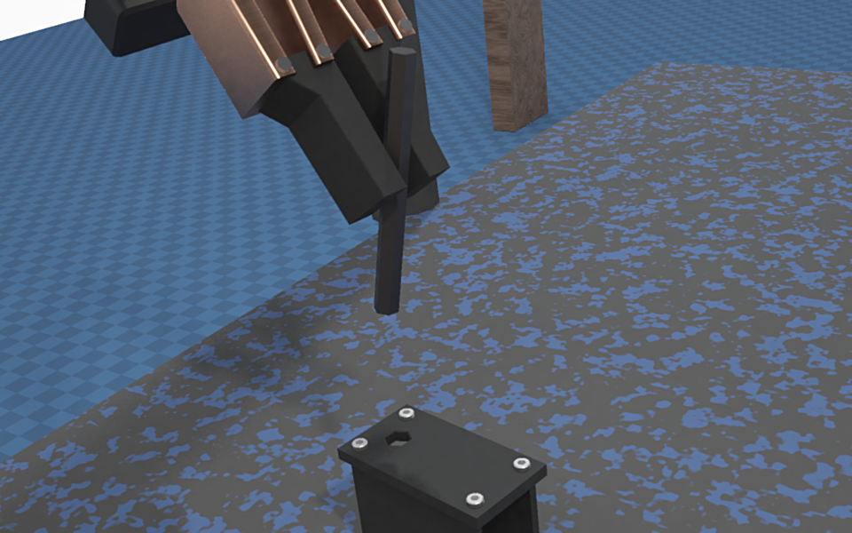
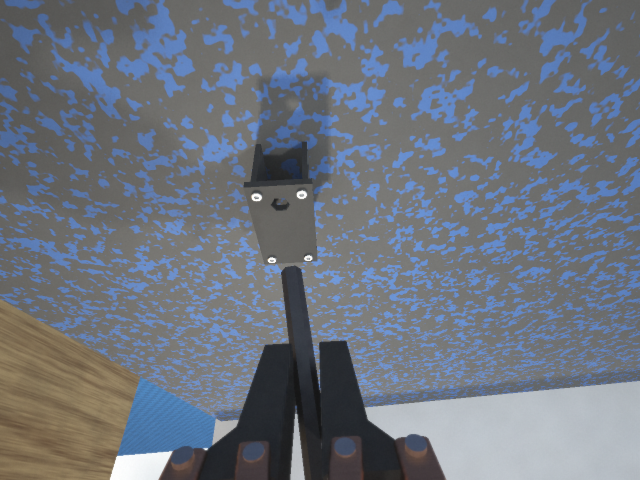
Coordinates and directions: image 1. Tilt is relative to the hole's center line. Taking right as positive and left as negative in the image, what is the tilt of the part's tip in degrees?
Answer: -10°
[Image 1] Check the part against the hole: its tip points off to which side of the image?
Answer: Left
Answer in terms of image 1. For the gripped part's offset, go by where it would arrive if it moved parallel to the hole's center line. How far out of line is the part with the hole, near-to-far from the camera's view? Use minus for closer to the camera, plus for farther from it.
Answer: +7.5 mm
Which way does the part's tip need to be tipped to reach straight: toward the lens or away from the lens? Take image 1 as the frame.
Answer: Toward the lens, by 2°.
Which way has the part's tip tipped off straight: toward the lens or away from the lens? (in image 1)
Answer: Away from the lens, by 2°.
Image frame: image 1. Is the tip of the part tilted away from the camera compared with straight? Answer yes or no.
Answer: yes
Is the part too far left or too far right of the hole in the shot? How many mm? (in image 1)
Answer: Right, 2.1 mm
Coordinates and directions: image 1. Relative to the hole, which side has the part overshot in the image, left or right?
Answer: Right
